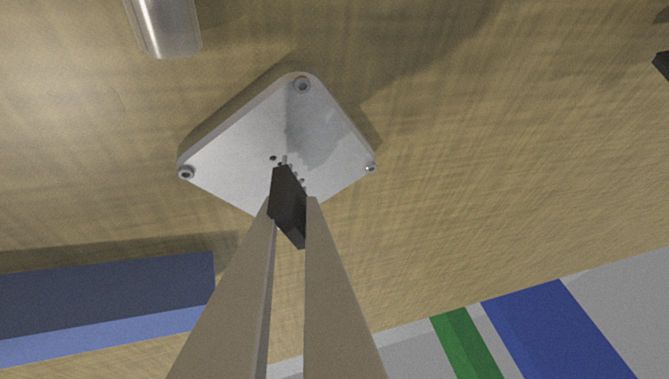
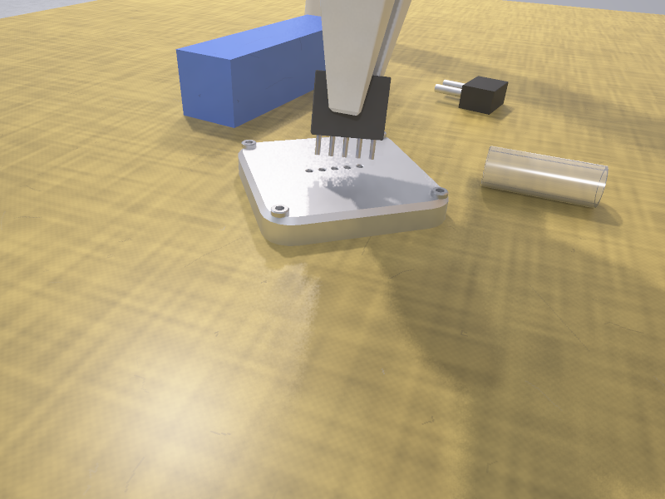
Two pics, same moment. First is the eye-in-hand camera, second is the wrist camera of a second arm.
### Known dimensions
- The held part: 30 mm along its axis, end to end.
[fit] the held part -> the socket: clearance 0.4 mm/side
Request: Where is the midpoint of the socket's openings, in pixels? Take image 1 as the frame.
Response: [288, 170]
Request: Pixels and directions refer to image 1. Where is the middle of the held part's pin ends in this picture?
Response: [295, 173]
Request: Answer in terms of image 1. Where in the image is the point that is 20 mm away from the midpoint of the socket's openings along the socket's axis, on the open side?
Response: [297, 204]
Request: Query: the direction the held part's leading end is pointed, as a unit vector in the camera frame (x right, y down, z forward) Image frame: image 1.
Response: [-0.04, -0.78, 0.62]
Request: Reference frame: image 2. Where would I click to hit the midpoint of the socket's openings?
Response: [335, 168]
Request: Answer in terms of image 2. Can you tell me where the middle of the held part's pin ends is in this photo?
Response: [344, 156]
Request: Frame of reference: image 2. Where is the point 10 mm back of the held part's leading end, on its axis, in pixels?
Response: [347, 129]
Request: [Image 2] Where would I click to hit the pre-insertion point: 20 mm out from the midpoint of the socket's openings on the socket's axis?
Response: [337, 117]
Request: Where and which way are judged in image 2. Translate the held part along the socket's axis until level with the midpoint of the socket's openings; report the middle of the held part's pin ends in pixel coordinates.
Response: [343, 172]
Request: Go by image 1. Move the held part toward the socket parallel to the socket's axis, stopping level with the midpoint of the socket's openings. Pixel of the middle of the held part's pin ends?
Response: [292, 163]
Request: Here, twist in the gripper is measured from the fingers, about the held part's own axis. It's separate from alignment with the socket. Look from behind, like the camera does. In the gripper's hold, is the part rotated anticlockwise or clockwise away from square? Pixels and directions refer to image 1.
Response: It's rotated anticlockwise by 23.3 degrees.
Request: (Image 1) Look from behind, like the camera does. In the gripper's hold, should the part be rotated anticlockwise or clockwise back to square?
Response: It should be rotated clockwise by 23.3 degrees.
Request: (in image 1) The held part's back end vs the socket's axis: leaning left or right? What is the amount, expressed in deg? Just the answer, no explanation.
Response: left, 14.4 deg
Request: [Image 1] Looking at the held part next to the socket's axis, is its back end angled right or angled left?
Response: left
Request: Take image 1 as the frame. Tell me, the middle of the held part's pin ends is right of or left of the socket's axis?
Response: right
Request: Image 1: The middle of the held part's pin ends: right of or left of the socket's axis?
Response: right
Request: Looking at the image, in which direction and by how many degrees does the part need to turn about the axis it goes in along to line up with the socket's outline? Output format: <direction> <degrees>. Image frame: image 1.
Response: counterclockwise 13.6
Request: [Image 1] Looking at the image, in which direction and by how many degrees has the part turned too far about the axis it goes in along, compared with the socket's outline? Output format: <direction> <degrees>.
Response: clockwise 13.6
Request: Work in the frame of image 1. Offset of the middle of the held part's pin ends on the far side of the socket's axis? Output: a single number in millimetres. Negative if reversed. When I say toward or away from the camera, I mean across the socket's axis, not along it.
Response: -3.7
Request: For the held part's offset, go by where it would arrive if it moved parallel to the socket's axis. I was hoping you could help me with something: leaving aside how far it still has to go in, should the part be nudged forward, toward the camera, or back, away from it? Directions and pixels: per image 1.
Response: back
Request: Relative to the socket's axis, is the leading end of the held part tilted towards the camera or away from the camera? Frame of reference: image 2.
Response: towards
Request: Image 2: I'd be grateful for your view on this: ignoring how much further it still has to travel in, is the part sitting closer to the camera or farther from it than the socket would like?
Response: closer
